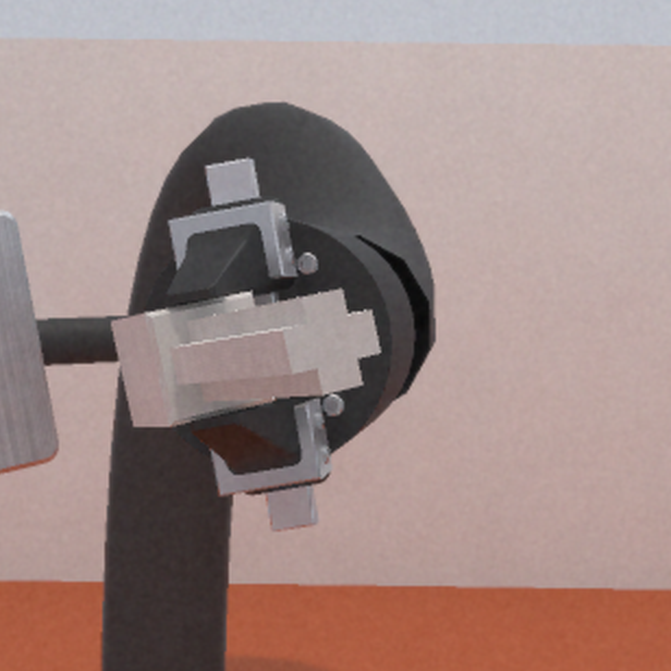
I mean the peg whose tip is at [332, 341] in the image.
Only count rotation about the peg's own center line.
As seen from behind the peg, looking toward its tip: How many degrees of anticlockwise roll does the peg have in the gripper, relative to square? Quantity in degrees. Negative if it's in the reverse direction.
-2.0
